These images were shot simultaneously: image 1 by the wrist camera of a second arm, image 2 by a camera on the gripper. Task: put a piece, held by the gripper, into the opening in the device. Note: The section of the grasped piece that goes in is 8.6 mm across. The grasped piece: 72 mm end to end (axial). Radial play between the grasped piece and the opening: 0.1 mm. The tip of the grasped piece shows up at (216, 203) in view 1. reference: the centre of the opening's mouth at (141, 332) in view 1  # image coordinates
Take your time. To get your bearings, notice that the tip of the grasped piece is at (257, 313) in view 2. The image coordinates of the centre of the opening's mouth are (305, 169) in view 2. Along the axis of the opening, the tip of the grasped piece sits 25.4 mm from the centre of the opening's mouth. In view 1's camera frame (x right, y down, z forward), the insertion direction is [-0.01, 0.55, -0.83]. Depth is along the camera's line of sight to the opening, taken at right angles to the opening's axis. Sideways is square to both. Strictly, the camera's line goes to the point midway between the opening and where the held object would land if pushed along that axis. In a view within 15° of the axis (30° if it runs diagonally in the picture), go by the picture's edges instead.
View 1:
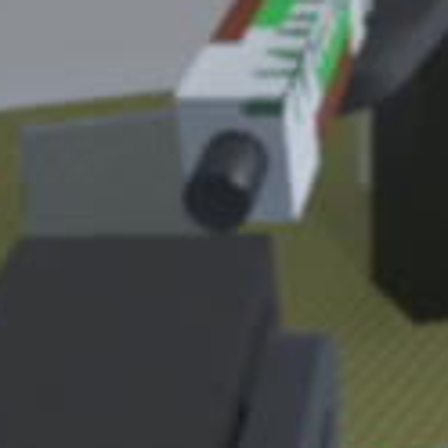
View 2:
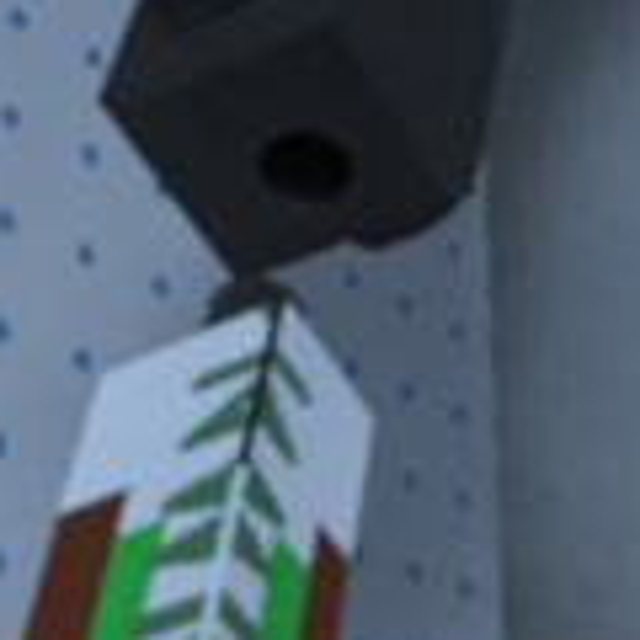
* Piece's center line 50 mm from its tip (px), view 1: (293, 39)
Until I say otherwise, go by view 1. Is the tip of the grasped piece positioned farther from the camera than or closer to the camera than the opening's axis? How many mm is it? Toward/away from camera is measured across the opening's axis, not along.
Closer, 2.7 mm
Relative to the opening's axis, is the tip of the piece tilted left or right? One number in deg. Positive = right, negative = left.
-1
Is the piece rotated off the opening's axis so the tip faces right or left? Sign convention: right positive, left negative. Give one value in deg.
-1
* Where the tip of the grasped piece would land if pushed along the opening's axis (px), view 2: (300, 139)
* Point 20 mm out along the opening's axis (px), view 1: (181, 236)
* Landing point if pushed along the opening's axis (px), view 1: (169, 321)
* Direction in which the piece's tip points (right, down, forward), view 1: [-0.05, 0.57, -0.82]
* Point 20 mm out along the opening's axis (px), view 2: (272, 303)
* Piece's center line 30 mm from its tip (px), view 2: (197, 563)
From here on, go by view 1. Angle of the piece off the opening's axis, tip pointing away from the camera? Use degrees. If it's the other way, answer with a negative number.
2
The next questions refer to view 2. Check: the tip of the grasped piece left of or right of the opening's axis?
Left
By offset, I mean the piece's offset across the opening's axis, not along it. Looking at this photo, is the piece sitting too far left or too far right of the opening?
It's sitting too far left.
